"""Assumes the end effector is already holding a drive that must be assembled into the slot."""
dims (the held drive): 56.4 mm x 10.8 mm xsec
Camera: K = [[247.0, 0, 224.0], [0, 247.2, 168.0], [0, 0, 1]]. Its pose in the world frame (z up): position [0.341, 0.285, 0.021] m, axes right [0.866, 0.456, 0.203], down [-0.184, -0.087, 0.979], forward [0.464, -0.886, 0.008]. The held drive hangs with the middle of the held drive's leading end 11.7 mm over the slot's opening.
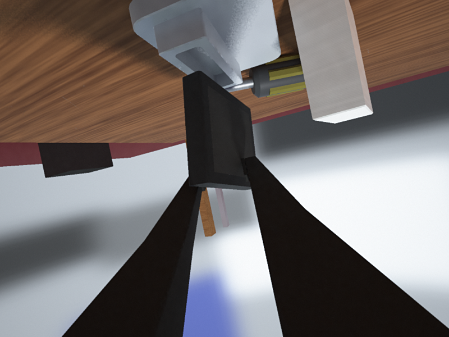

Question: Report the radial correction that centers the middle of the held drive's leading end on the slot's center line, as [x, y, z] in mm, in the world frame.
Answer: [-6.4, 4.3, 0.0]
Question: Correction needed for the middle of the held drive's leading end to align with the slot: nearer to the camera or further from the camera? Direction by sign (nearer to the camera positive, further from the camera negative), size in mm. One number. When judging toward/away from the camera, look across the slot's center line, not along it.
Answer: 6.9
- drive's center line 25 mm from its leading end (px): (225, 139)
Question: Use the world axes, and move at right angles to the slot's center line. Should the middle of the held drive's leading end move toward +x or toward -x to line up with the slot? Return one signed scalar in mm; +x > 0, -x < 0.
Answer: -6.4
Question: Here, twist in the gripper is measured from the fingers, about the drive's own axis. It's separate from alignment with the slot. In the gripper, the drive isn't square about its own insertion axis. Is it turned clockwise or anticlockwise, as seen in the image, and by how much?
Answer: anticlockwise, 23°
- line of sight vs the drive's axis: 64°
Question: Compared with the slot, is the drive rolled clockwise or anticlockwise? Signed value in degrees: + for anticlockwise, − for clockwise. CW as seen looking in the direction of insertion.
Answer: 12
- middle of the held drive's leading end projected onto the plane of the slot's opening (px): (217, 75)
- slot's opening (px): (210, 72)
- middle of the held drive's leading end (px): (221, 96)
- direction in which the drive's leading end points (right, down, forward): [-0.09, -0.98, 0.17]
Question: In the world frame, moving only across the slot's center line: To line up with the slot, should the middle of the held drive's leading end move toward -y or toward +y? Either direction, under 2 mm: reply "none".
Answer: +y
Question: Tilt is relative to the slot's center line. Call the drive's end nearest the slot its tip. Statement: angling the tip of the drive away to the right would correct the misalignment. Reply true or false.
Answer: false
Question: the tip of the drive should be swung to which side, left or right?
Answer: left
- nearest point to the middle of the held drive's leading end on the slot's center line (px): (214, 93)
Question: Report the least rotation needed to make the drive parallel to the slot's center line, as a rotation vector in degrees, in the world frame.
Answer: [6, 11, 0]
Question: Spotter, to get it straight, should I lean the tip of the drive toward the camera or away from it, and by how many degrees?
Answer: Toward the camera, 11°
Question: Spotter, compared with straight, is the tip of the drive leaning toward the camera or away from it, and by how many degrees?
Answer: Away from the camera, 11°
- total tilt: 12°
